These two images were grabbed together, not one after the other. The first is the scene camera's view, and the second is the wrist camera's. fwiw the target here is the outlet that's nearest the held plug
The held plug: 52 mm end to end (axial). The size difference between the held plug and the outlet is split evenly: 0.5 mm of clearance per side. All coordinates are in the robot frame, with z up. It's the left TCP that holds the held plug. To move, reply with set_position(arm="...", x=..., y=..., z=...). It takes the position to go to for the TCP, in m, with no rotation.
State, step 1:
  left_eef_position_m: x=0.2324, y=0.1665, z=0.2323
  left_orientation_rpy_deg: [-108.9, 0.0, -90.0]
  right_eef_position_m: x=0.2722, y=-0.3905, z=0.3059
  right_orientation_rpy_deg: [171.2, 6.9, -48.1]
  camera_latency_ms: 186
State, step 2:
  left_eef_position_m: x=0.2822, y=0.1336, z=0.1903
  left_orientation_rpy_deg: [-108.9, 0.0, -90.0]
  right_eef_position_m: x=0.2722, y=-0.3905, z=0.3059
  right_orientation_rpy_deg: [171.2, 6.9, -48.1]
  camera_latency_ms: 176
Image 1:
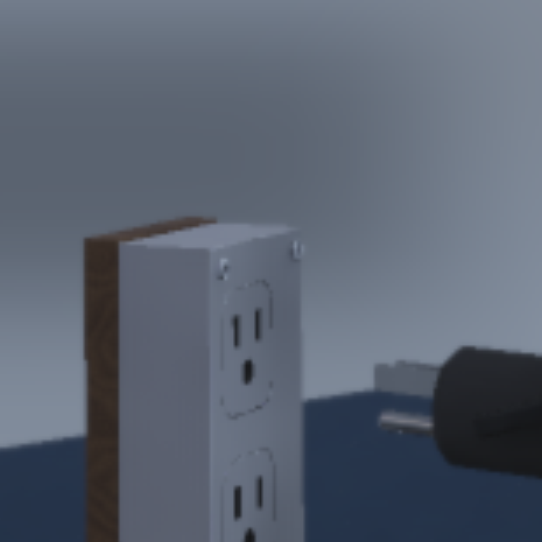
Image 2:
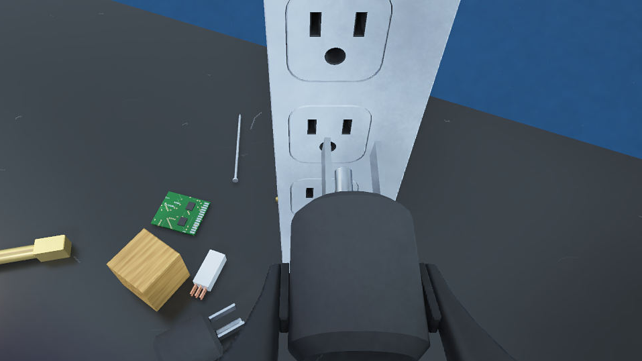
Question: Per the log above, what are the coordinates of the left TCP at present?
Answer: x=0.2822, y=0.1336, z=0.1903

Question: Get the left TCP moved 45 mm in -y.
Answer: set_position(arm="left", x=0.2822, y=0.0886, z=0.1903)
